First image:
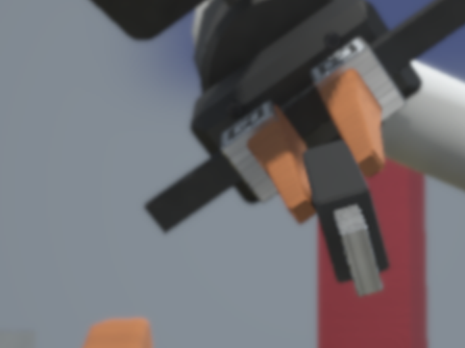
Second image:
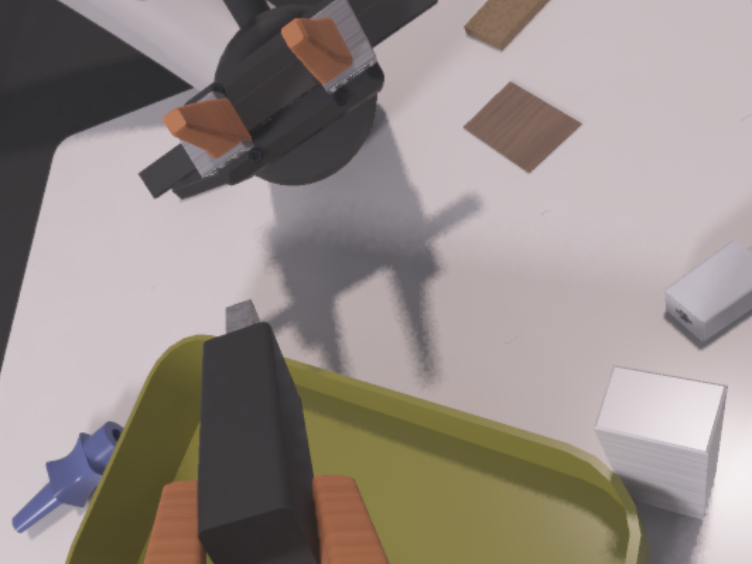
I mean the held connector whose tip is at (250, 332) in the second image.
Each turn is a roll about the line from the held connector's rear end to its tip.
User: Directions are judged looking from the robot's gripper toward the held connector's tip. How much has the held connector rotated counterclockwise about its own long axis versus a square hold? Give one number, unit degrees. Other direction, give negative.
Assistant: +19
